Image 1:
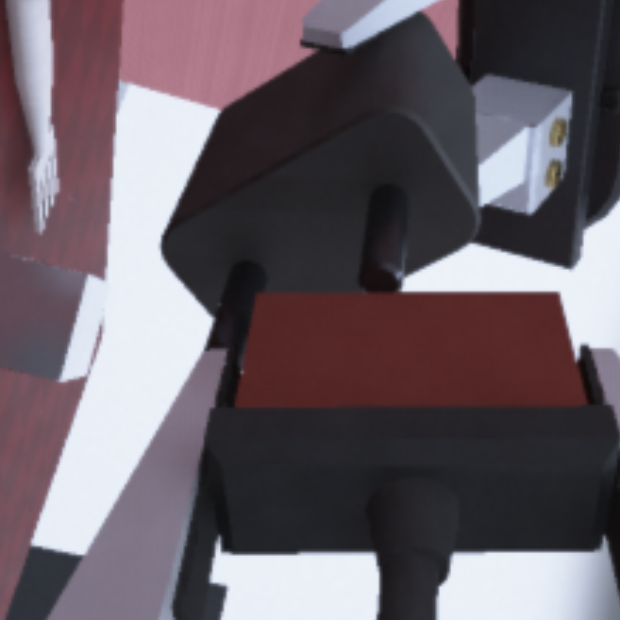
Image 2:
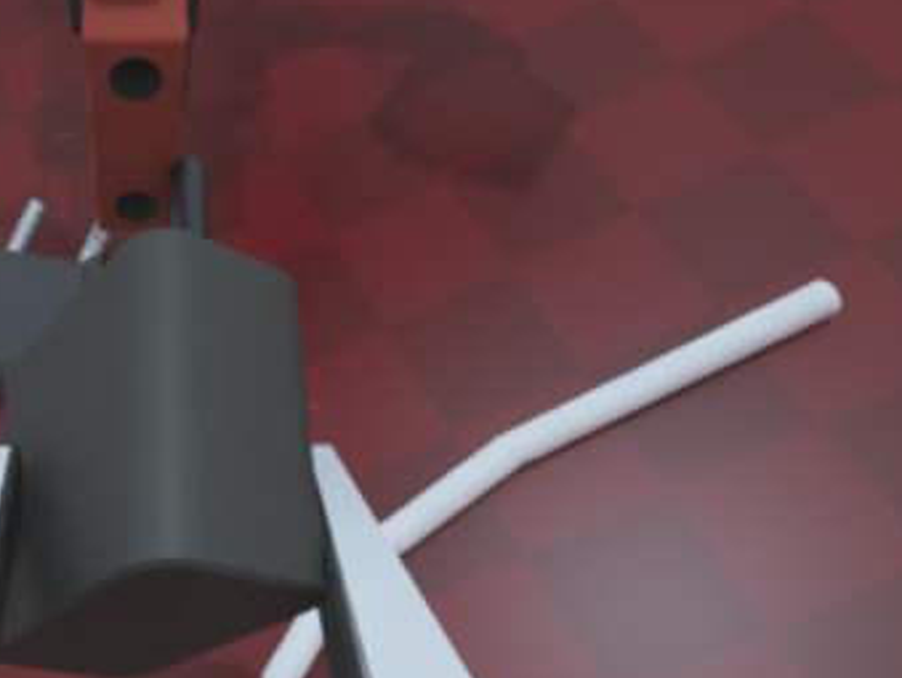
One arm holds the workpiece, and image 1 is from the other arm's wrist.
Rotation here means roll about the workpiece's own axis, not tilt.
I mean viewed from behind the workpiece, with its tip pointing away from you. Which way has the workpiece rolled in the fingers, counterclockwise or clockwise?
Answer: clockwise
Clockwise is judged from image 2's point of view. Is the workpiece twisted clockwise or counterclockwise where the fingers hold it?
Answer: clockwise
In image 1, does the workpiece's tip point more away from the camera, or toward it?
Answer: toward
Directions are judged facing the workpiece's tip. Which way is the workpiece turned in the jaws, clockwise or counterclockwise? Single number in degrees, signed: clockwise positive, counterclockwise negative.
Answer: -32
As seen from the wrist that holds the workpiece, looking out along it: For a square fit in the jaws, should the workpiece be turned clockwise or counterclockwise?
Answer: counterclockwise
